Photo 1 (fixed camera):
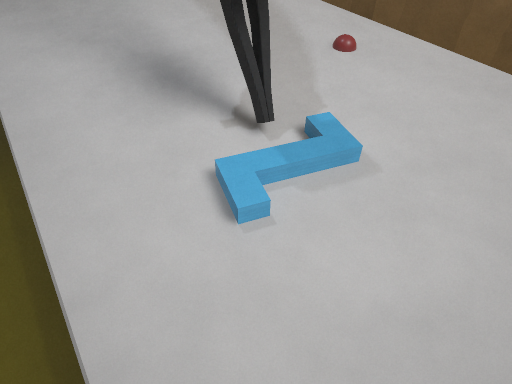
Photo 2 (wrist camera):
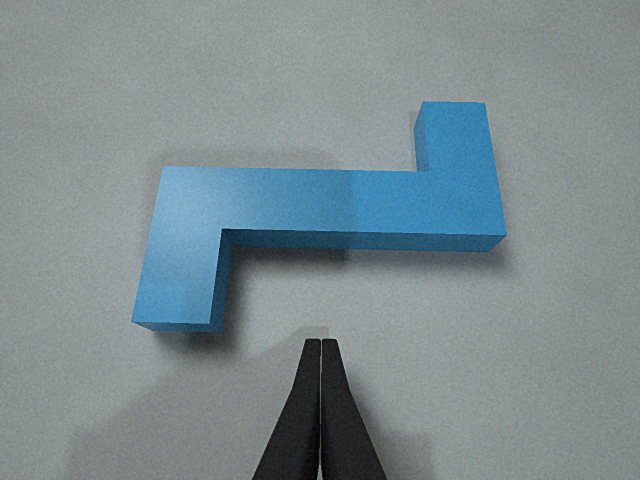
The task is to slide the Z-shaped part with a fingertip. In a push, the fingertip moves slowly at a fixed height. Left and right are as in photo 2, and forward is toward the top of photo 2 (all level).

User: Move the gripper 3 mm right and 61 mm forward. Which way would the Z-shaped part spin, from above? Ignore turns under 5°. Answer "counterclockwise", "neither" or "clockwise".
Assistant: neither
